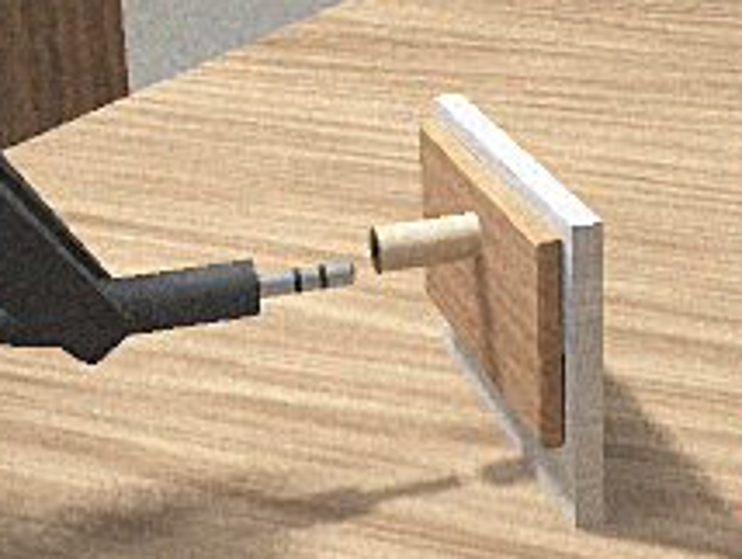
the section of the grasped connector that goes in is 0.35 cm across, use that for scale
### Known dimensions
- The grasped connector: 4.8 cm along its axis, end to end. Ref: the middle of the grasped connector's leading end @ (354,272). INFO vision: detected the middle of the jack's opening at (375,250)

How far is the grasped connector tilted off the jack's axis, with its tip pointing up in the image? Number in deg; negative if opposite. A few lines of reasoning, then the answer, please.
Tip at (354,272)
30 mm back along its center line: (135,305)
If it were straight, that would be at (136,306)
The difference has a component of 1.7 px up in the image
At about 7.37 px/mm, that's 1.7 / 7.37 = 0.2 mm
Its rear end leans asin(0.2 / 30) = 0° that way
So: 0
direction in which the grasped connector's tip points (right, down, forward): [0.93, -0.11, 0.36]
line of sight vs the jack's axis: 78°
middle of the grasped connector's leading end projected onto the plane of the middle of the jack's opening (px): (377,268)
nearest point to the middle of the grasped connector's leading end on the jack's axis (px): (352,254)
